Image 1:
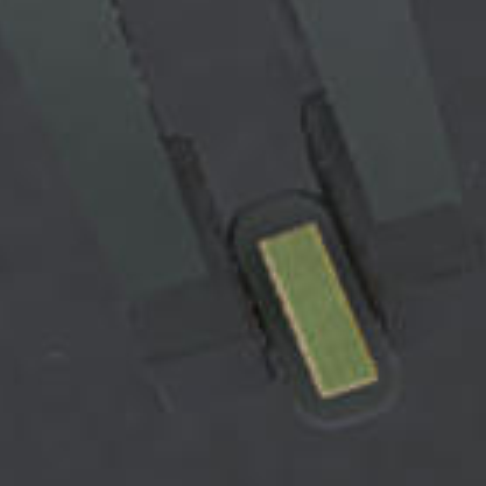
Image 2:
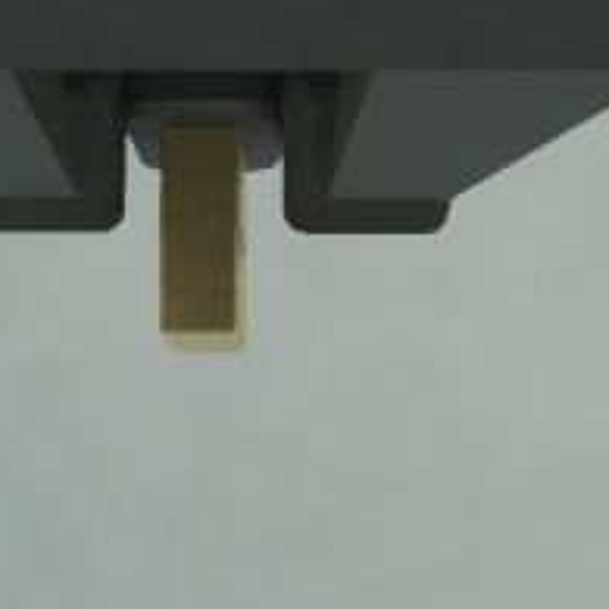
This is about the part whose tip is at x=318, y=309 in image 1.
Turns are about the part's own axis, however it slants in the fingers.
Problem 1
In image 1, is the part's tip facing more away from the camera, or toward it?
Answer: toward
